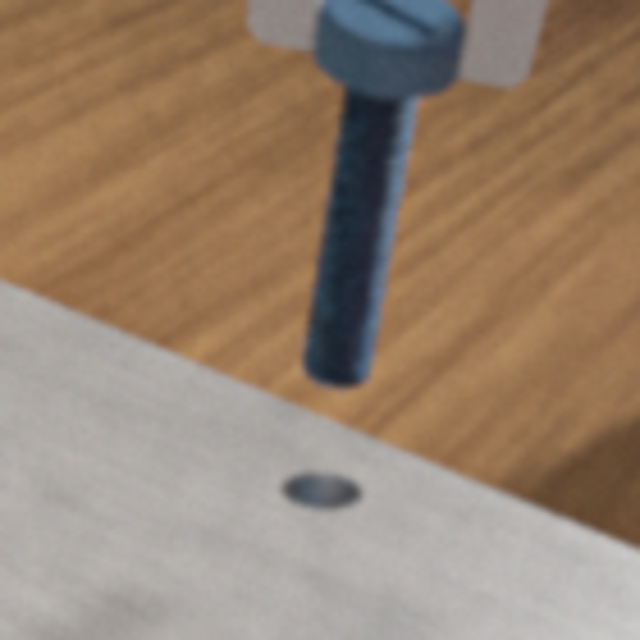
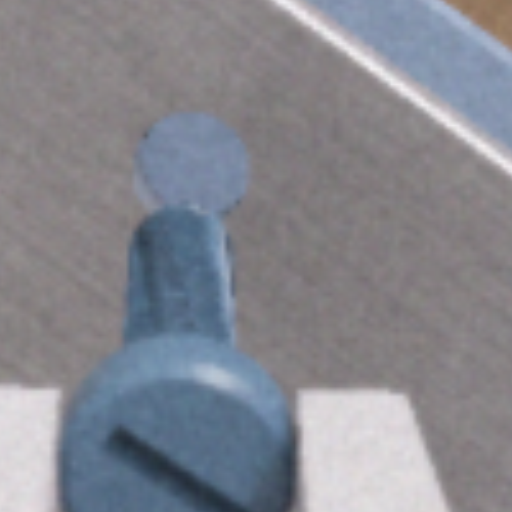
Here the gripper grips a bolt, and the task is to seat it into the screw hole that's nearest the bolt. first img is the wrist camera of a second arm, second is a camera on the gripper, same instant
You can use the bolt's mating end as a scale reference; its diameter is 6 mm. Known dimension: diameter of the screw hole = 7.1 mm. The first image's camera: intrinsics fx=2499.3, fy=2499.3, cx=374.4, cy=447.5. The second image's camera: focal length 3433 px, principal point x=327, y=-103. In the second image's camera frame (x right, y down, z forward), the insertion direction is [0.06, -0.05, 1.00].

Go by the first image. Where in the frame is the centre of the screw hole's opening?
x=321, y=490
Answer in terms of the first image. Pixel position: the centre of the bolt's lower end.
x=335, y=370
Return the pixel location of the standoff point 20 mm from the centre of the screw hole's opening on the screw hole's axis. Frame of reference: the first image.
x=335, y=276
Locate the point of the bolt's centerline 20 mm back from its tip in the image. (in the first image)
x=369, y=163
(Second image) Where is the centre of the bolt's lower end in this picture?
x=181, y=251
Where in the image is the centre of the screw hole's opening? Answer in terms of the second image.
x=190, y=170
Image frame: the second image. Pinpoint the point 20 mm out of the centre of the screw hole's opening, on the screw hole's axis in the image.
x=155, y=217
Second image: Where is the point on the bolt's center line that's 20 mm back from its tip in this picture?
x=178, y=379
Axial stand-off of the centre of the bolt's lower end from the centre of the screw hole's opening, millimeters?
12.8 mm
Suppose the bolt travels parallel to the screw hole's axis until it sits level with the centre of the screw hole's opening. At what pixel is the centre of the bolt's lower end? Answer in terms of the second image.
x=201, y=219
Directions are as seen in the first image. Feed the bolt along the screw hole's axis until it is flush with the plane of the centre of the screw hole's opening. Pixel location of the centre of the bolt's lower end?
x=326, y=506
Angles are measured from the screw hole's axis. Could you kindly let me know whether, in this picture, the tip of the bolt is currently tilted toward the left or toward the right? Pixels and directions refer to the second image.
The tip is tilted toward the left.
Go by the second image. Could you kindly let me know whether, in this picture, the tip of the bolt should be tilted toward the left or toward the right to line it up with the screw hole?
The tip should be tilted toward the right.
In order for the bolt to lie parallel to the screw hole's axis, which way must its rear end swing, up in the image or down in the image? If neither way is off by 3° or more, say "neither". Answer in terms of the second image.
up
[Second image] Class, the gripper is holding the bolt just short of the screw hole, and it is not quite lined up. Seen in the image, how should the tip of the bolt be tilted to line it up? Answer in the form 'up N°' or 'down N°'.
down 10°
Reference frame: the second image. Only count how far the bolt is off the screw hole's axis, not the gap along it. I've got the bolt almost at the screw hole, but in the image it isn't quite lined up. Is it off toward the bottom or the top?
bottom
